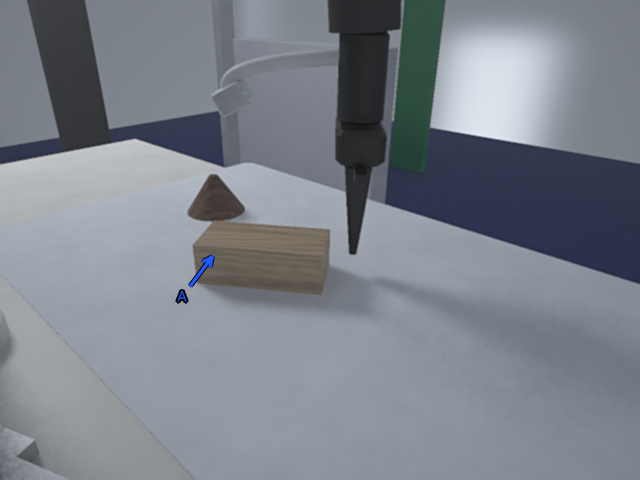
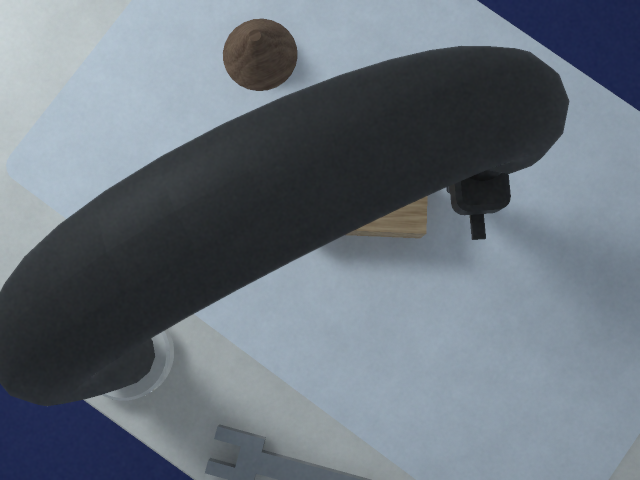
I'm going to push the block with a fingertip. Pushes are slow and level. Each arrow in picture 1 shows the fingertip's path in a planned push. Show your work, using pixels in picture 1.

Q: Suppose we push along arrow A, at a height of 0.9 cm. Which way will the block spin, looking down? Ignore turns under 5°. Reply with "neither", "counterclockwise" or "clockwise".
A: Center of mass: (264, 255)
Path: (190, 285) to (211, 257)
Looking along the push, its line passes 6.2 cm left of the center of mass.
Pushing on the left turns it clockwise.
Answer: clockwise
